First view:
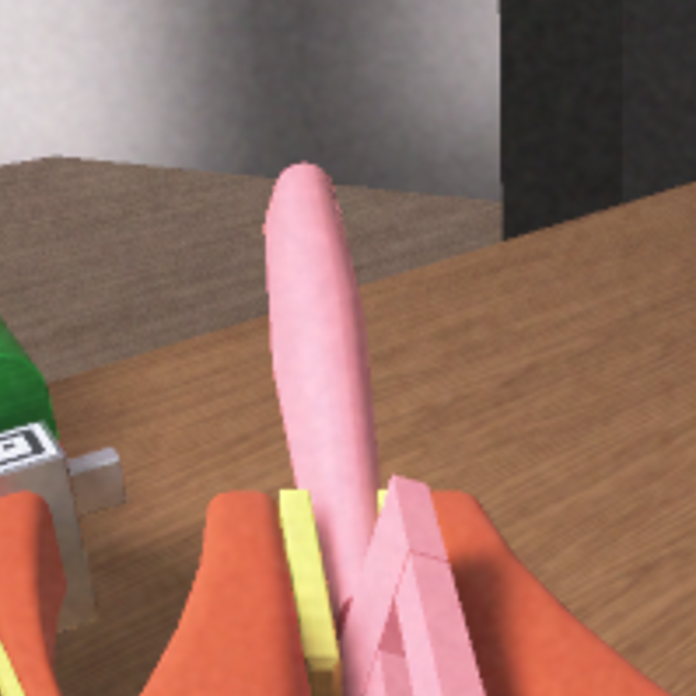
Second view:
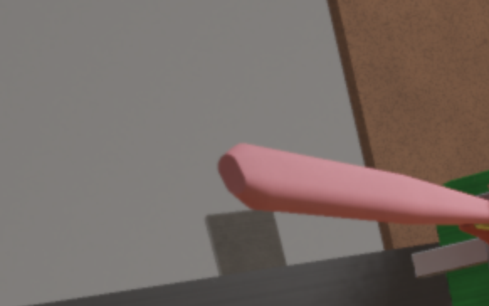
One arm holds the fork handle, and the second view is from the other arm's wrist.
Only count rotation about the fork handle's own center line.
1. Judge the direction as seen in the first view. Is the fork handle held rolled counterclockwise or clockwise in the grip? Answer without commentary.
Clockwise
